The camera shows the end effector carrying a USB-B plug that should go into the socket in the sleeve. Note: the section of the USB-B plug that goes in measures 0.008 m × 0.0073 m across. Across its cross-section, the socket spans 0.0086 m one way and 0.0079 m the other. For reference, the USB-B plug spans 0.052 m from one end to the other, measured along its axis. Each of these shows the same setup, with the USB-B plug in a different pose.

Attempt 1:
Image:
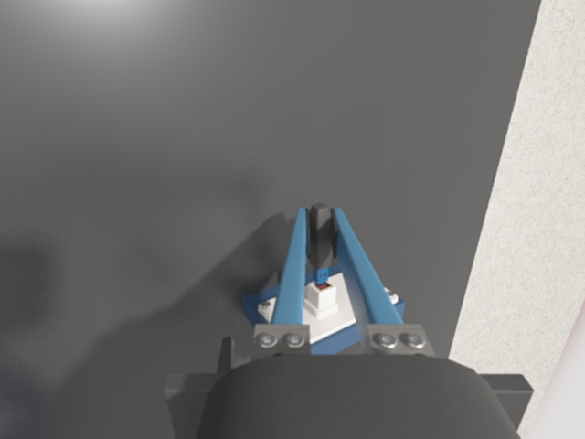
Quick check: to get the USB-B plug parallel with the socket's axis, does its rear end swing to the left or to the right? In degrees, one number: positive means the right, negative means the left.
2.0

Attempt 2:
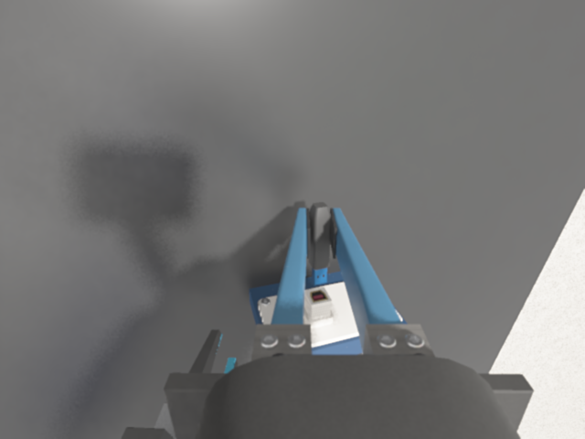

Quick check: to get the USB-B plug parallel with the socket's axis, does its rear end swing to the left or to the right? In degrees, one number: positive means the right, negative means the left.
2.6

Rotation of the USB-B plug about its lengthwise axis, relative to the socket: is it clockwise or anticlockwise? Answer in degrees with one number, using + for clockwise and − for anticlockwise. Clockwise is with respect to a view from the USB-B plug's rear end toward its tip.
-1.5

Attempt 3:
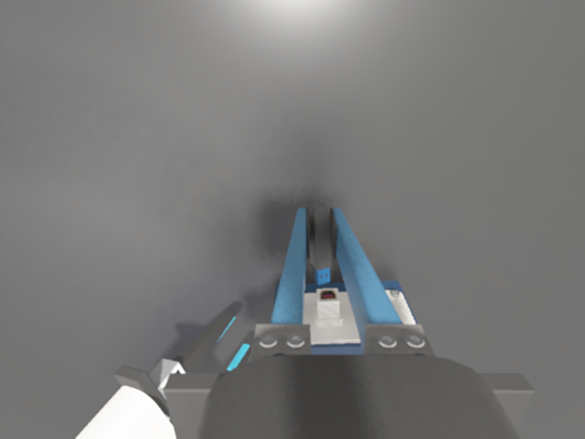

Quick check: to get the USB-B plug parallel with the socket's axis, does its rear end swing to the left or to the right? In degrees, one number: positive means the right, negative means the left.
0.7

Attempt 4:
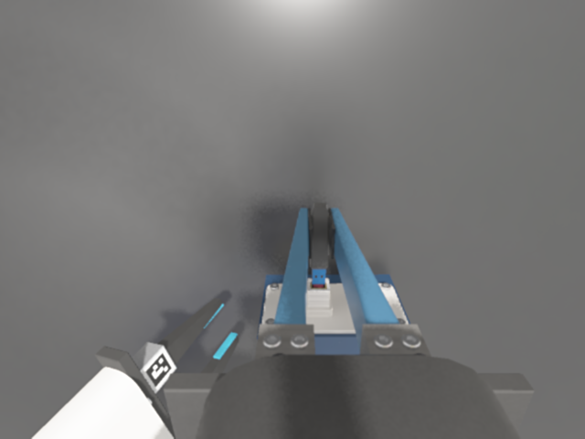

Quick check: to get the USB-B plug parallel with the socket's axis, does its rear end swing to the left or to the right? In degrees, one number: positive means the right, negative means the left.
0.0

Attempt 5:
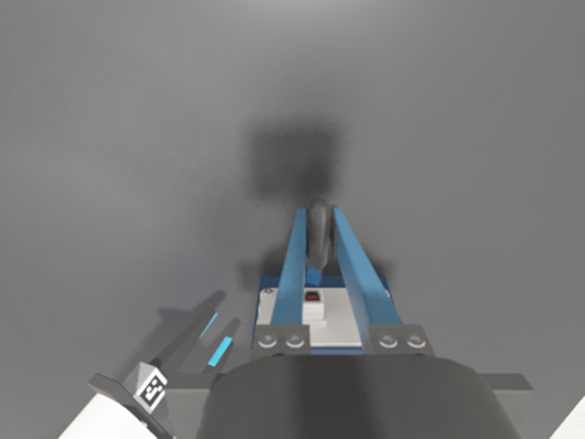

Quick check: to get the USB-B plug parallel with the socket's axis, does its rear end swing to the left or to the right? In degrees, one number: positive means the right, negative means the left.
-3.2

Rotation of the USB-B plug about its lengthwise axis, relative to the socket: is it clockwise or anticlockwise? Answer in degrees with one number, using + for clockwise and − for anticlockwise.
25.9

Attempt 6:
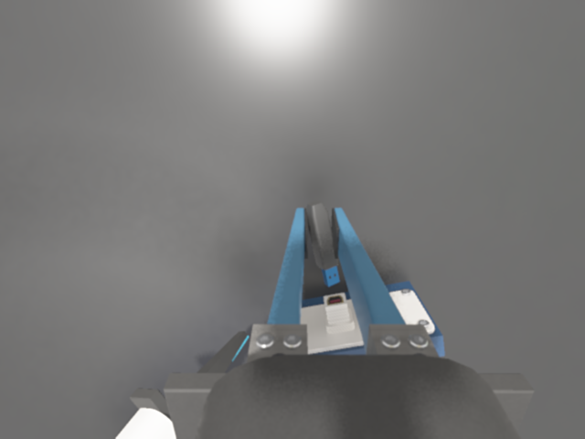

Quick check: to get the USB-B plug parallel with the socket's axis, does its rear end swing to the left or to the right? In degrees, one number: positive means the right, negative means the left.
0.0
